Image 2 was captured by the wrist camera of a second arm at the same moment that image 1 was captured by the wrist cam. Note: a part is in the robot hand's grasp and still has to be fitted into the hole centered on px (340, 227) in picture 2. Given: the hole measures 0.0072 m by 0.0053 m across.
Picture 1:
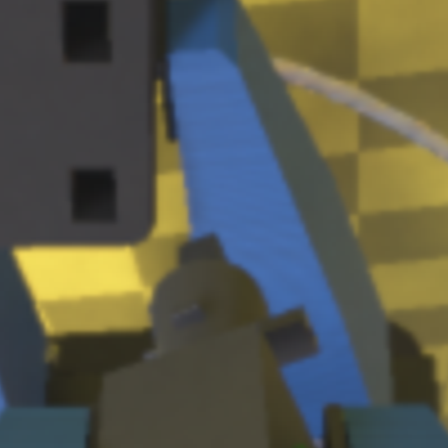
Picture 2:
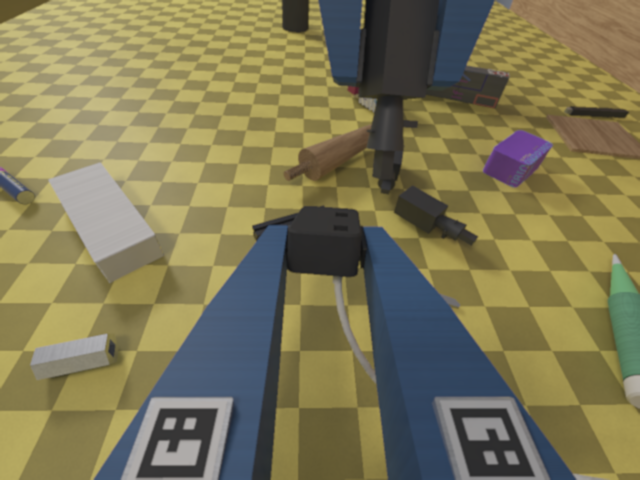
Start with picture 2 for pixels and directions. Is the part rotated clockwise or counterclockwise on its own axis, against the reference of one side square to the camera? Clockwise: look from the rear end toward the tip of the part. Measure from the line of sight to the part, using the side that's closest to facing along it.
Counterclockwise
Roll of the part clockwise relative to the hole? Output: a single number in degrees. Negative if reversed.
-23
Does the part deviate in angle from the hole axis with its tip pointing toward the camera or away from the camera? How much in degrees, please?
0 degrees
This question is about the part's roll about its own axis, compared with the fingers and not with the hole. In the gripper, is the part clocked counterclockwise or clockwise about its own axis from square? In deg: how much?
Counterclockwise, 23 degrees
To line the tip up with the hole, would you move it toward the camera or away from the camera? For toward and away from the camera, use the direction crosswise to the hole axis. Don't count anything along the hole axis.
Toward
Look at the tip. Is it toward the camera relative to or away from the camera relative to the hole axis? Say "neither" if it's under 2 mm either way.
Away
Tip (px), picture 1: (207, 259)
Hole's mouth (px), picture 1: (93, 195)
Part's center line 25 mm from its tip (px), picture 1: (213, 404)
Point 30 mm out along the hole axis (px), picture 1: (83, 346)
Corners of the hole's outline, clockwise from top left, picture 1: (70, 169), (114, 168), (116, 221), (73, 222)
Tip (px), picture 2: (381, 178)
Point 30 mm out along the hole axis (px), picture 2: (347, 142)
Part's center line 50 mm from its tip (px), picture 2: (399, 14)
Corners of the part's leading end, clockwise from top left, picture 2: (371, 177), (382, 177), (391, 179), (380, 179)
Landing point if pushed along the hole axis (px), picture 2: (376, 228)
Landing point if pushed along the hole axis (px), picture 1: (203, 172)
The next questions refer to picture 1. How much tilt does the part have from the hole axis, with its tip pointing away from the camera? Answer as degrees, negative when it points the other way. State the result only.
0
